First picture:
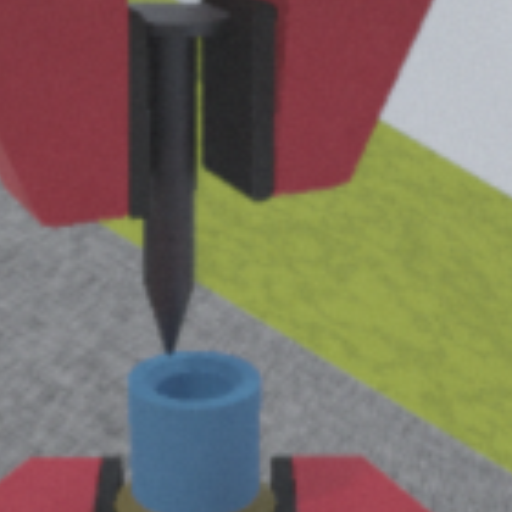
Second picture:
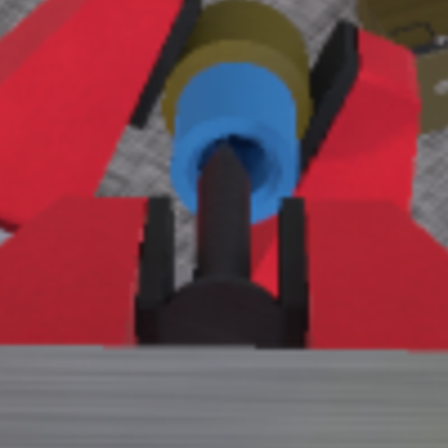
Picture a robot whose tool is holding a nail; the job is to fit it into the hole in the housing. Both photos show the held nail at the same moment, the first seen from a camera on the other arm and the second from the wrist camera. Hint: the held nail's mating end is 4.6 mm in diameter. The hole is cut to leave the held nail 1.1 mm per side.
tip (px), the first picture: (169, 354)
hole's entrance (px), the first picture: (194, 378)
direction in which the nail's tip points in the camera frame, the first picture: [-0.02, 0.88, 0.47]
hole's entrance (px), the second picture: (233, 172)
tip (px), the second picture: (224, 144)
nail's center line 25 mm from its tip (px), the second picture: (222, 305)
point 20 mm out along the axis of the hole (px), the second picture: (229, 298)
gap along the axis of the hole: 1.0 mm
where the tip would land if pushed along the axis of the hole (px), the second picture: (224, 138)
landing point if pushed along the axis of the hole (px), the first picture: (169, 364)

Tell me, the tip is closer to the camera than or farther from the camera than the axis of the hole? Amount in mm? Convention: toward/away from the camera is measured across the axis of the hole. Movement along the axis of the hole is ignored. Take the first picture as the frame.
farther, 2.9 mm

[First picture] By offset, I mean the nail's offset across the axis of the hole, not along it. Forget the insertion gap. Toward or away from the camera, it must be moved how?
Toward the camera
